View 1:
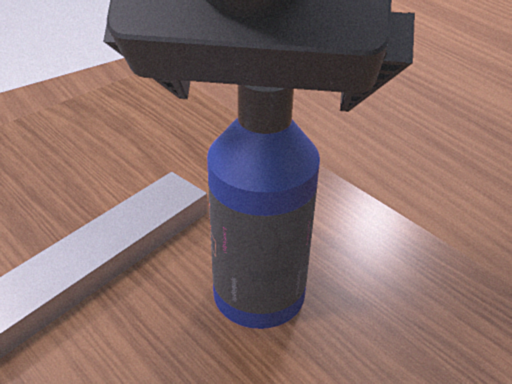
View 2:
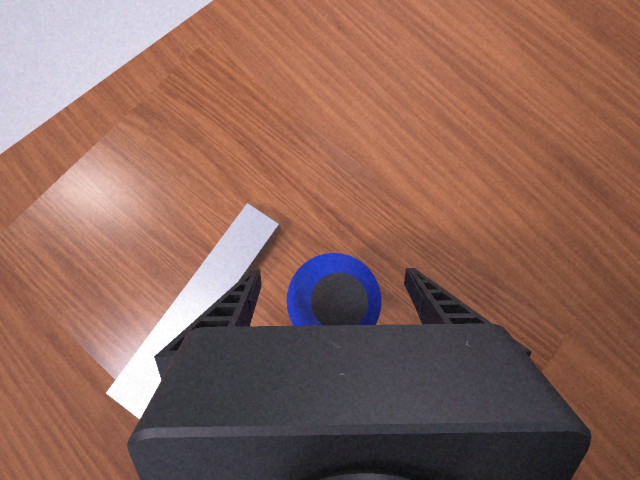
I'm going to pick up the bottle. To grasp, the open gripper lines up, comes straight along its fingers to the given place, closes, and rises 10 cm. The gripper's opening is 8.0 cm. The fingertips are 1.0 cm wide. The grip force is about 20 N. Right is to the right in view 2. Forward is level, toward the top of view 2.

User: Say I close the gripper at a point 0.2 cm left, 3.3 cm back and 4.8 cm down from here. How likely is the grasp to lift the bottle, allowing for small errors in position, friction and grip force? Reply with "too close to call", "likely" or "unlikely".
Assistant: too close to call
